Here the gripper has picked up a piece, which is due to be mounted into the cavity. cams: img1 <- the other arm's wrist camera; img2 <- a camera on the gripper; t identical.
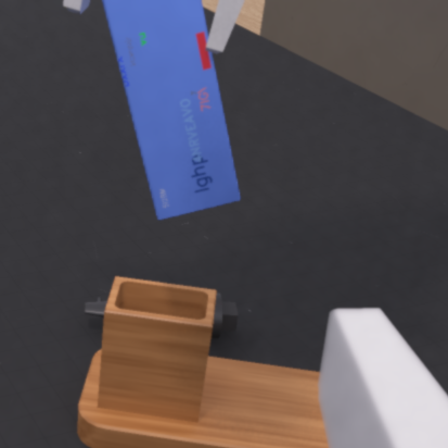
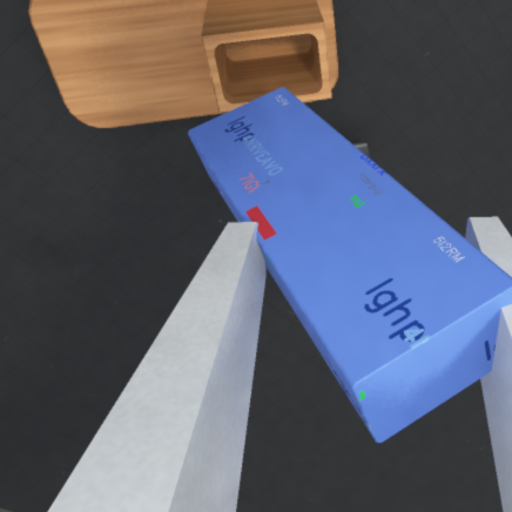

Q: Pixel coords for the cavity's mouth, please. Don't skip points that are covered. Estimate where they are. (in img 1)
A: (162, 299)
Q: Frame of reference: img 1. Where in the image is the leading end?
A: (196, 200)
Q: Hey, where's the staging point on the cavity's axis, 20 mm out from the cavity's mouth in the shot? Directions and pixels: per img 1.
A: (169, 238)
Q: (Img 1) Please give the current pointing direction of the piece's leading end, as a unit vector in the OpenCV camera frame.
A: [0.25, 0.82, 0.52]
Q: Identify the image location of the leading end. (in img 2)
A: (247, 133)
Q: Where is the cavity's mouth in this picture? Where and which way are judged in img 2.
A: (270, 69)
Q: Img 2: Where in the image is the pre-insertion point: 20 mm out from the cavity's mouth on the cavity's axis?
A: (273, 101)
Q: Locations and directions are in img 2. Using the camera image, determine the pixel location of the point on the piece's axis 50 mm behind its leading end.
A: (350, 252)
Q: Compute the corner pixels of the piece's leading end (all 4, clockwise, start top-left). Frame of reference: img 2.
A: (186, 130), (284, 85), (302, 135), (211, 179)
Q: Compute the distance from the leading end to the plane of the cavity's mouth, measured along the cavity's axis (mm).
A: 31.9 mm
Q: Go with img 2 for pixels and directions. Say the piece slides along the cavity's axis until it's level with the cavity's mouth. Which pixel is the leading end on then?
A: (246, 76)
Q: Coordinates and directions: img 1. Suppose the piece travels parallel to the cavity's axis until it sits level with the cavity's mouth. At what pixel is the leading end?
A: (183, 300)
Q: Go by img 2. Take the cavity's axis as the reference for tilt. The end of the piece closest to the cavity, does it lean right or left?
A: It leans left.
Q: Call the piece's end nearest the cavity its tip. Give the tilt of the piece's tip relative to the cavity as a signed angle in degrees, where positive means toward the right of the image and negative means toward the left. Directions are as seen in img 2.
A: -18°
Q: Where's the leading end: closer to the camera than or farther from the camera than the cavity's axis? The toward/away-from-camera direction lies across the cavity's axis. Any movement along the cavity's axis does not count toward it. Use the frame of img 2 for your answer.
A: farther
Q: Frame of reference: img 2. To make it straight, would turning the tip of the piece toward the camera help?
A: Yes
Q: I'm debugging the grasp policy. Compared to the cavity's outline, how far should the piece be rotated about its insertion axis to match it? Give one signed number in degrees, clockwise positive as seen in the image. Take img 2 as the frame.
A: 11°
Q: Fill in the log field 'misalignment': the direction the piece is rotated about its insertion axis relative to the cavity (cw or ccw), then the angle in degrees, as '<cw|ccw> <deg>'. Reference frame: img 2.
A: ccw 11
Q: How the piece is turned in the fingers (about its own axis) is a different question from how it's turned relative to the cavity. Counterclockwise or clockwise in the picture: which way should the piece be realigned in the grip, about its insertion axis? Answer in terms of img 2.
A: clockwise
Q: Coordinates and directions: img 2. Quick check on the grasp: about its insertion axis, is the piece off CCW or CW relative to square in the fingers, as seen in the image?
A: CCW
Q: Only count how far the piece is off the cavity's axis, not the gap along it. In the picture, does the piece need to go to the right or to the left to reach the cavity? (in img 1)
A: It needs to go to the left.
